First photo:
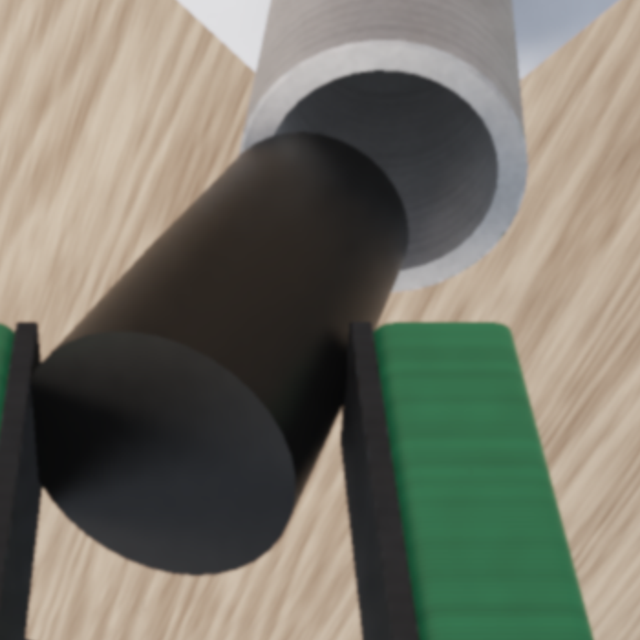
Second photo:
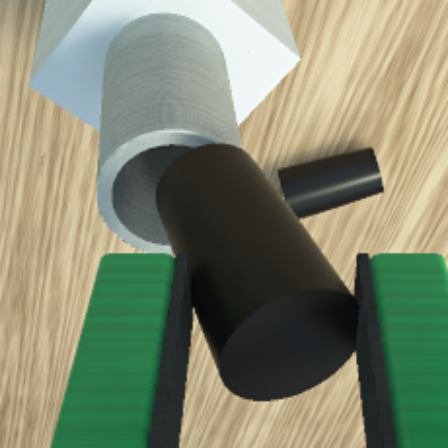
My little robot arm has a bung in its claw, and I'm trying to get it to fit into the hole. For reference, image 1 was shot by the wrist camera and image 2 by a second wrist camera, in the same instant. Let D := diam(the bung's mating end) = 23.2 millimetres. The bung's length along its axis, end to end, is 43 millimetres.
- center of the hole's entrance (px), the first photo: (380, 175)
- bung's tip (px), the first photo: (311, 224)
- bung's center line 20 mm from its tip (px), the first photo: (247, 320)
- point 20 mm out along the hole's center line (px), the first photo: (374, 283)
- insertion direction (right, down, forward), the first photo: [0.13, -0.62, 0.78]
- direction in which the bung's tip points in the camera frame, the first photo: [0.36, -0.54, 0.76]
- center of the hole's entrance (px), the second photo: (173, 197)
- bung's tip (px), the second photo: (208, 190)
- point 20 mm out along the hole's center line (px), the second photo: (177, 261)
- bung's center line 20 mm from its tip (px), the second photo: (243, 255)
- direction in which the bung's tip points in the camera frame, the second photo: [-0.36, -0.66, 0.66]
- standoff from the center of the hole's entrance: 4 mm
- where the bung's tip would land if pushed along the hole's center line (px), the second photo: (207, 178)
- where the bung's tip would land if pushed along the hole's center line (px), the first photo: (313, 204)
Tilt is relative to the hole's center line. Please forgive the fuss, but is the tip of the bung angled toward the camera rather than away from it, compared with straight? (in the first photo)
No
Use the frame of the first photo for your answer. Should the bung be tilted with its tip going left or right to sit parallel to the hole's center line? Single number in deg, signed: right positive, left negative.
-14
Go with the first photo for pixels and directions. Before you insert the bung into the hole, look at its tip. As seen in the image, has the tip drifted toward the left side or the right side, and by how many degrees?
The right side, 14 degrees
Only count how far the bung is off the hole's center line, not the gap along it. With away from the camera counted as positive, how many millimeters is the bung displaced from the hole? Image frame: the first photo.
4 mm
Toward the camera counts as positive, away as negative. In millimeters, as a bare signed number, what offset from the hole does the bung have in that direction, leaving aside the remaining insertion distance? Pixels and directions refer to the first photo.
-4
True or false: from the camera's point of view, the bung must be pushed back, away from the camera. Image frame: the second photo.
True
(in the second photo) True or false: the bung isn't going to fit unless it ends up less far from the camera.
False
